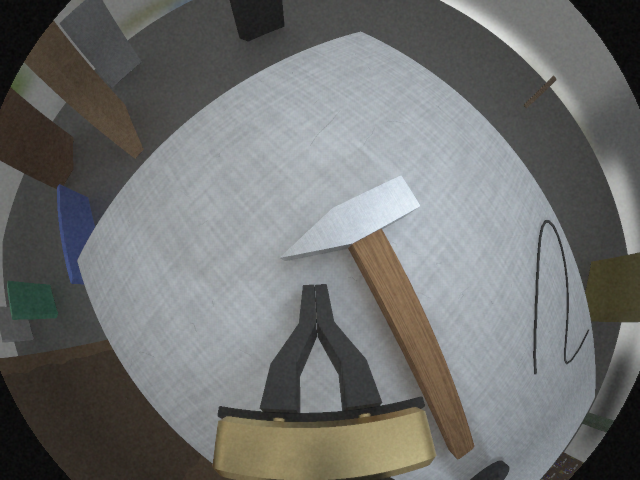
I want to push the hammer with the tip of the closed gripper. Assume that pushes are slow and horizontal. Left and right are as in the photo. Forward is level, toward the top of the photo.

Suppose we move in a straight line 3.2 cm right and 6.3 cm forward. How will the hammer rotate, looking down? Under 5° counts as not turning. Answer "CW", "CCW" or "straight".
CW
